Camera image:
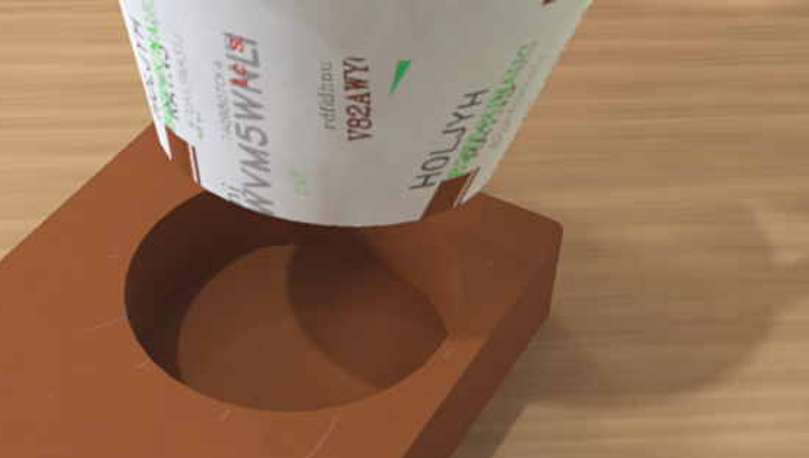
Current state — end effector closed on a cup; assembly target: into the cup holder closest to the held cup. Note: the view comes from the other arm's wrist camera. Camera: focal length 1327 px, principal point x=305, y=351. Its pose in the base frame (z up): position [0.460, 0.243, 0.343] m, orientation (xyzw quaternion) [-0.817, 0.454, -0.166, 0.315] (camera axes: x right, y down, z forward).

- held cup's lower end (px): x=328, y=128
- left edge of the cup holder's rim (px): x=124, y=284
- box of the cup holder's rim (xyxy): [124, 172, 459, 411]
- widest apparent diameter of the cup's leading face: 343 px
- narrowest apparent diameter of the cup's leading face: 173 px
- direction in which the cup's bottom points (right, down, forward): [-0.09, 0.77, 0.64]
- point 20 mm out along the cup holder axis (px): x=288, y=179
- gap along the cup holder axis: 22.6 mm
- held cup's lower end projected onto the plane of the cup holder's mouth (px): x=328, y=245
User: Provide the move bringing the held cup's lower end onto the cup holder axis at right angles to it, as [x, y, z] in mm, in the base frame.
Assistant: [-9.6, 0.6, 0.0]
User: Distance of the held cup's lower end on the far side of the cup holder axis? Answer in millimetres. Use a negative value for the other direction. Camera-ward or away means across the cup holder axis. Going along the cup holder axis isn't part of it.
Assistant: 7.7
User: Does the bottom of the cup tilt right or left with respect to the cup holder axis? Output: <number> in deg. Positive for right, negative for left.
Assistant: -6
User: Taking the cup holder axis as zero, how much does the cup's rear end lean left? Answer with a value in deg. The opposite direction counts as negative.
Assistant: -6
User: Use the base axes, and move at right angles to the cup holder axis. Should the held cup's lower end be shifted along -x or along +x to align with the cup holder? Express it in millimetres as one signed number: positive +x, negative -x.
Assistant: -9.6
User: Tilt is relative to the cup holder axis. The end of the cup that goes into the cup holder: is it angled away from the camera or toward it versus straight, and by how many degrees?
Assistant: Toward the camera, 9°
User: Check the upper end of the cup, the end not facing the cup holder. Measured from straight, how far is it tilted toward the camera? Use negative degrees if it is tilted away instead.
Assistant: -9°
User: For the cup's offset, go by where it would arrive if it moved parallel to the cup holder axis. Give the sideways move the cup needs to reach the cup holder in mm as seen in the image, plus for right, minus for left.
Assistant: -5.6 mm
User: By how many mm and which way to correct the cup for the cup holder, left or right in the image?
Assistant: 5.6 mm left
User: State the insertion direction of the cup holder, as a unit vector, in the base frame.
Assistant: [0.00, 0.00, -1.00]
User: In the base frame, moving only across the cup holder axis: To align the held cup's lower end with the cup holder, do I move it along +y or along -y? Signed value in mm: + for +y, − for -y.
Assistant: 0.6
